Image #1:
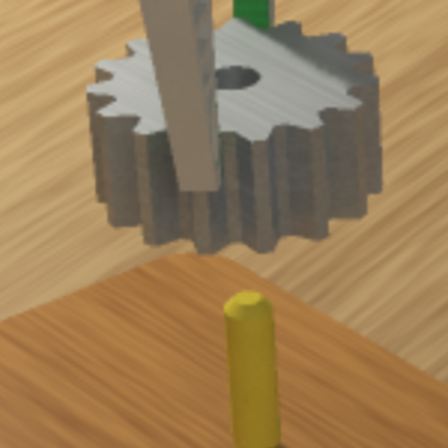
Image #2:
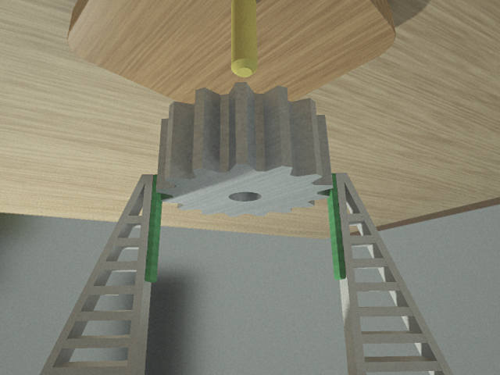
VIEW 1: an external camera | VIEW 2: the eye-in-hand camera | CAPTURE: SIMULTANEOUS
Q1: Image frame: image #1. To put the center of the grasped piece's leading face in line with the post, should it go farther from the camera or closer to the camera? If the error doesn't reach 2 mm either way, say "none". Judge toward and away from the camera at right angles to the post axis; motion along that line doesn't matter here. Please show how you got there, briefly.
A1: Image #1: leading end at [240, 187], post at [247, 297]
Image #2: leading end at [244, 131], post at [244, 72]
Let g be the gap along the axis, d the offset away from image #1's camera, and s the offset to the right in image #1
s ≈ 0.1 mm
In image #1 it looks 19.8 mm out along the axis: 0.87 g + 0.48 d = 19.8
In image #2 it looks -0.3 mm across the axis (right is positive): -0.98 d - 0.19 s = -0.3
Solving: g = 22.6 mm, d = 0.3 mm
Answer: none
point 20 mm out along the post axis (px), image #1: [241, 200]
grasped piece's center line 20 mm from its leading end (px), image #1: [233, 86]
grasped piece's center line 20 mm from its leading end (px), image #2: [244, 191]
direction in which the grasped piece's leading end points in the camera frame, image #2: [-0.02, -0.95, 0.32]
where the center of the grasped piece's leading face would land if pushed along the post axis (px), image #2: [243, 72]
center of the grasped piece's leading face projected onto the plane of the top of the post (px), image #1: [247, 296]
